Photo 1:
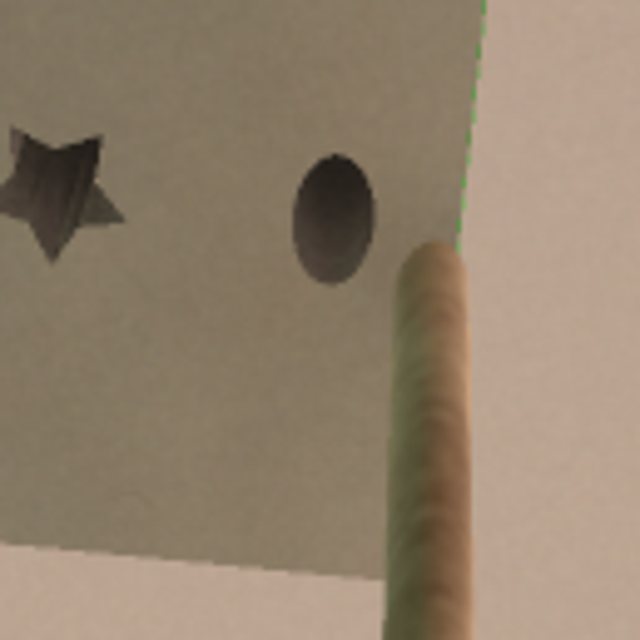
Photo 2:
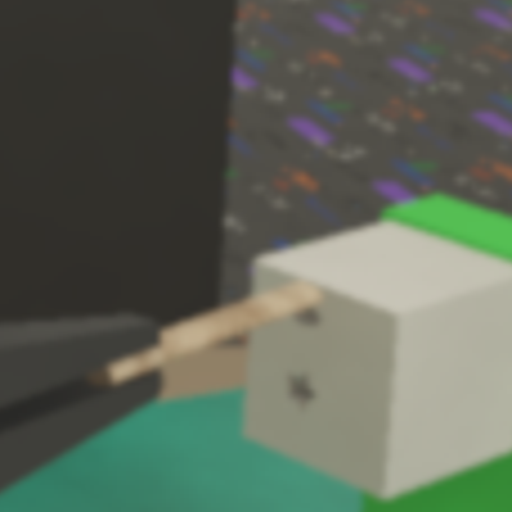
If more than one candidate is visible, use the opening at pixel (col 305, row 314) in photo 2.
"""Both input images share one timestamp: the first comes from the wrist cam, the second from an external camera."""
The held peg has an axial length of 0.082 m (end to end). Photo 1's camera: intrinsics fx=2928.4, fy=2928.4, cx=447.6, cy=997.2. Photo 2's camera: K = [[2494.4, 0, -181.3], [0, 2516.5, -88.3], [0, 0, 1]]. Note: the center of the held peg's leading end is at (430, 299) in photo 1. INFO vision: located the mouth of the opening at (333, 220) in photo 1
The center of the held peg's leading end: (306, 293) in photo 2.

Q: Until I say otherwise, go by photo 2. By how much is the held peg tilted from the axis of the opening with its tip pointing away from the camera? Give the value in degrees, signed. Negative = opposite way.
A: 6
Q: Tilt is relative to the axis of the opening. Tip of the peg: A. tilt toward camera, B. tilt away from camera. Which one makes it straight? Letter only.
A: A
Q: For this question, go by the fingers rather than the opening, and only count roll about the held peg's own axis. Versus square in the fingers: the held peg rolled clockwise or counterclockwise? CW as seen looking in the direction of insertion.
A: Clockwise
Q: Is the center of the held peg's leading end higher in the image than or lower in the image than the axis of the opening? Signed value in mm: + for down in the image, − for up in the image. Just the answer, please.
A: -4.7
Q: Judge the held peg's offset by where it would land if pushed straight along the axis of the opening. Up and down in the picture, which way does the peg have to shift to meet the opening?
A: Down
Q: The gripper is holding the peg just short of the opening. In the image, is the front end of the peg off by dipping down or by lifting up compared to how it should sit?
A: up
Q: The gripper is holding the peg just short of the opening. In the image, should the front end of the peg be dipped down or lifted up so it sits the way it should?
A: down
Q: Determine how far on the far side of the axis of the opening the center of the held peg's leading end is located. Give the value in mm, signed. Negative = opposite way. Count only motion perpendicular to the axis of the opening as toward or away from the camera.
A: -6.7
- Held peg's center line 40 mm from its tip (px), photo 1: (428, 626)
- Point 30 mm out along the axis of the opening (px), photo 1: (317, 396)
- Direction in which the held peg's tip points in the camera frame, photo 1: [0.00, -0.68, 0.74]
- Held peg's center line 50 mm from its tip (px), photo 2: (183, 340)
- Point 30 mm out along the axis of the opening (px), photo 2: (222, 339)
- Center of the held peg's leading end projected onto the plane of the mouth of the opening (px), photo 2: (318, 290)
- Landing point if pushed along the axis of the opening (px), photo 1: (431, 277)
